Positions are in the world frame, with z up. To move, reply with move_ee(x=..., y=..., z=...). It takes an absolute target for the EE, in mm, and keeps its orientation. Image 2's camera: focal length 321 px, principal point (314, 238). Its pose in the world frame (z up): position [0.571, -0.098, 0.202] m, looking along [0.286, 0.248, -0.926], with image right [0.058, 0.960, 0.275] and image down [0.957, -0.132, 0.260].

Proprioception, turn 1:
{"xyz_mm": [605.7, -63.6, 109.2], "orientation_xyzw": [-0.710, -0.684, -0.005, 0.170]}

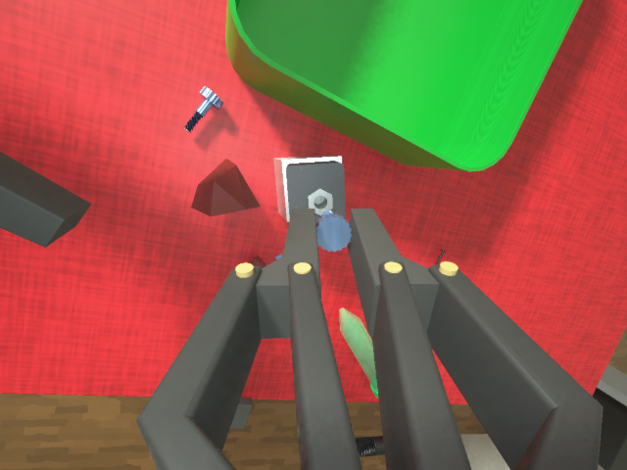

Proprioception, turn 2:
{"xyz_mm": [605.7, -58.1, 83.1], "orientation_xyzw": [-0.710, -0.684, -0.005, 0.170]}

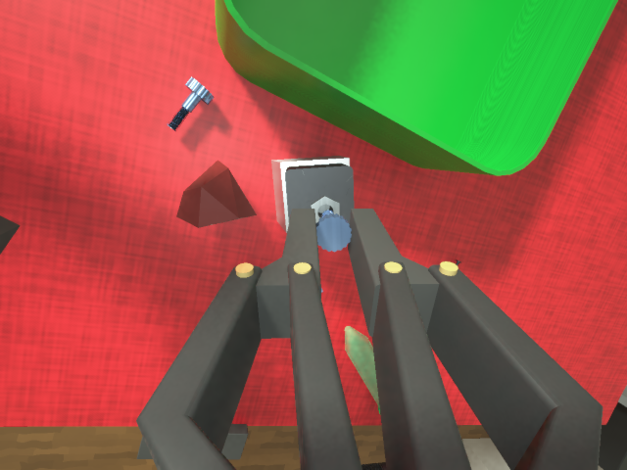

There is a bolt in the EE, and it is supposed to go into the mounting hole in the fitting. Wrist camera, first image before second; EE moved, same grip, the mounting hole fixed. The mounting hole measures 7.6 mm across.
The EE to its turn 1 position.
move_ee(x=605.7, y=-63.6, z=109.2)
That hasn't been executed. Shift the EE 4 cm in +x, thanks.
move_ee(x=645.7, y=-58.1, z=83.1)
